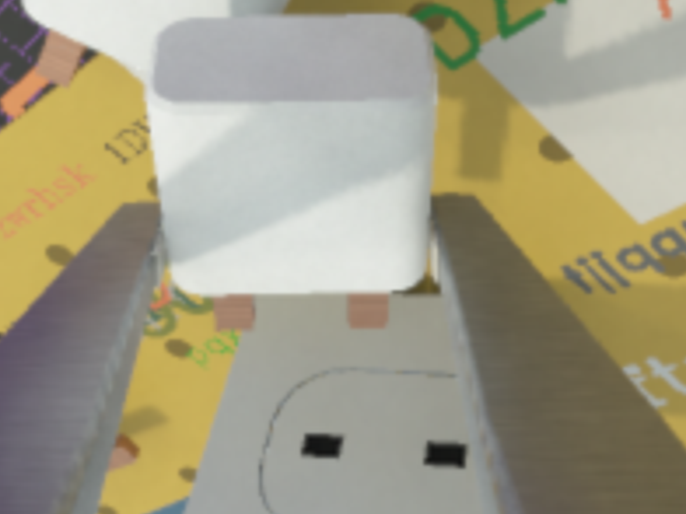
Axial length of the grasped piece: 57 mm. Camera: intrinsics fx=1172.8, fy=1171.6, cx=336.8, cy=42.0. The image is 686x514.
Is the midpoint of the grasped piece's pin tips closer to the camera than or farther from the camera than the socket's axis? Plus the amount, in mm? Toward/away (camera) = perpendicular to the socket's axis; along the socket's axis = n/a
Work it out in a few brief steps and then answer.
Leading end at (301, 321), socket at (383, 450)
Gap along the axis ≈ 27.5 mm
Pushed straight in, it lands at (328, 424)
Its miss has a component of 38.8 px farther from the camera
Scale that way ≈ 4.74 px/mm
Offset = 38.8 / 4.74 = 8.2 mm
Final answer: 8.2 mm farther
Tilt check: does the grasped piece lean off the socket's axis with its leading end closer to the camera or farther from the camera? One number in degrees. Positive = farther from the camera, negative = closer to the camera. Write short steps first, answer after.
If it were straight, the grasped piece would be seen about 43° from end-on
It's seen about 38° from end-on
Its rear end leans 43 - 38 = 5° closer to the camera, so its leading end points farther from the camera
Final answer: 5
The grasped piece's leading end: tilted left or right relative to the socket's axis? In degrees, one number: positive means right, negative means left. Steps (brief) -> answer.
Leading end at (301, 321)
50 mm back along its center line: (293, 95)
If it were straight, that would be at (241, 86)
The difference has a component of 48.1 px right
At about 7.09 px/mm, that's 48.1 / 7.09 = 6.8 mm
Its rear end leans asin(6.8 / 50) = 8° that way, so its leading end points left
Final answer: -8
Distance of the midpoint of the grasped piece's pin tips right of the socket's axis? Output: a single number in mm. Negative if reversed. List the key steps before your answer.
Leading end at (301, 321), socket at (383, 450)
Gap along the axis ≈ 27.5 mm
Pushed straight in, it lands at (328, 424)
Its miss has a component of 47.7 px left
Scale that way ≈ 5.65 px/mm
Offset = 47.7 / 5.65 = 8.4 mm
Final answer: -8.4
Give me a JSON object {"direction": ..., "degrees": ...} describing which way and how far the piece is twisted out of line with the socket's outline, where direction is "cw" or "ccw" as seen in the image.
{"direction": "ccw", "degrees": 12}
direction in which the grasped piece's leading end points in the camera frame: [0.01, 0.78, 0.62]
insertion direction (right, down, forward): [0.15, 0.81, 0.57]
